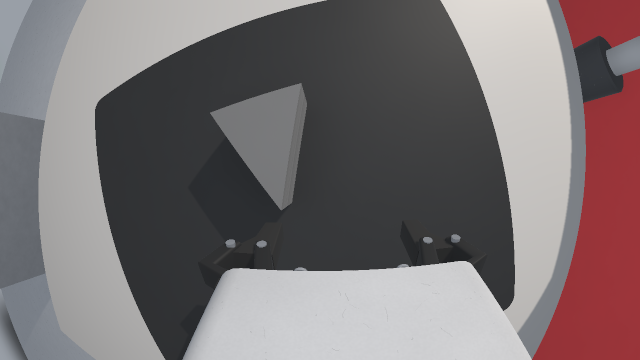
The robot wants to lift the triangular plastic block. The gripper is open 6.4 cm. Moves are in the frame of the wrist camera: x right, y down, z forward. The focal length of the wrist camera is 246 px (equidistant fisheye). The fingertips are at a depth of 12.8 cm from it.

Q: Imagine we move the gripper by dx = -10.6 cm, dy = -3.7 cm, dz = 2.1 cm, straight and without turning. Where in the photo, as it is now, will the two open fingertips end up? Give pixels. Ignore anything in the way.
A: [149, 167] and [223, 164]

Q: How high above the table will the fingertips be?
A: 2.6 cm

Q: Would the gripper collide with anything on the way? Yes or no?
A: Yes
